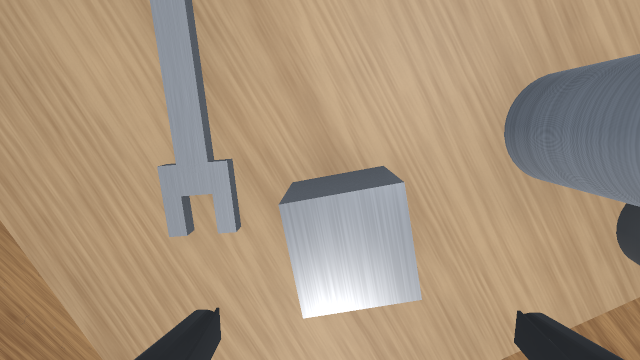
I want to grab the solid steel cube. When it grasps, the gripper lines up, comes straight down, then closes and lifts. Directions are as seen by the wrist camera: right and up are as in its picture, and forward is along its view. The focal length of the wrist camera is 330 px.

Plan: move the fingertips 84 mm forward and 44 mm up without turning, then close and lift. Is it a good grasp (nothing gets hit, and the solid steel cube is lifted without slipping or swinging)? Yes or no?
No
